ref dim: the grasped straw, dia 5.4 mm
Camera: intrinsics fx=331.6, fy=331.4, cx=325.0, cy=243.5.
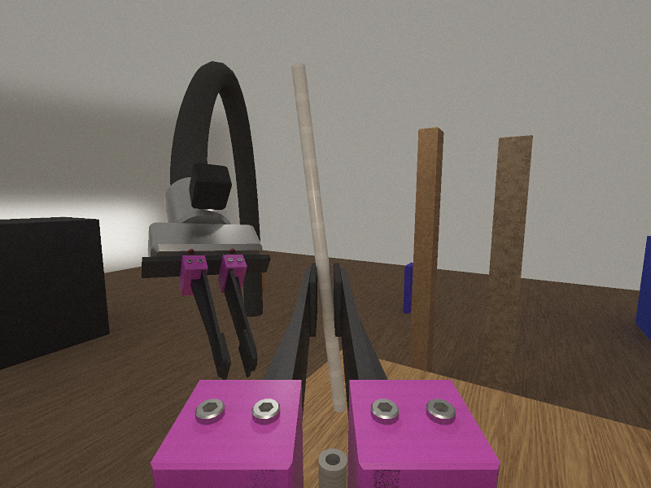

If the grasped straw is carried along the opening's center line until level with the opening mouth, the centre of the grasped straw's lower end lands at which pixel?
[339, 457]
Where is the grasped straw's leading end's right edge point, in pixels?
[346, 407]
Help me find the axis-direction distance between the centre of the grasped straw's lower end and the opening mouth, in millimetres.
23
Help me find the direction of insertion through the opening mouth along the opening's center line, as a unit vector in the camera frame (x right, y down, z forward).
[0.00, 0.99, 0.14]
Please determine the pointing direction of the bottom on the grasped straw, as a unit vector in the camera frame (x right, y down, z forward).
[0.12, 0.99, 0.09]
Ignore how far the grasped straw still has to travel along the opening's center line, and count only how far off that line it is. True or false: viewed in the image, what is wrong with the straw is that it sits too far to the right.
True
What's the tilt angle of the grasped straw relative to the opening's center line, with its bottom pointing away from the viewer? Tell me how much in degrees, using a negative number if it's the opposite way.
-3
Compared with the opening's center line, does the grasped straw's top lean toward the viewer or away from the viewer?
away
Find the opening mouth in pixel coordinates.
[332, 459]
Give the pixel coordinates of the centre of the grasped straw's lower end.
[340, 408]
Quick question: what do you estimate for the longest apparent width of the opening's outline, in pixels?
15
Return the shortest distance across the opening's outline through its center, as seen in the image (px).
12
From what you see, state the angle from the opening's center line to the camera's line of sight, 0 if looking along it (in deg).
49
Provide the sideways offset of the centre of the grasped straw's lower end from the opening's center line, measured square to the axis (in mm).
3
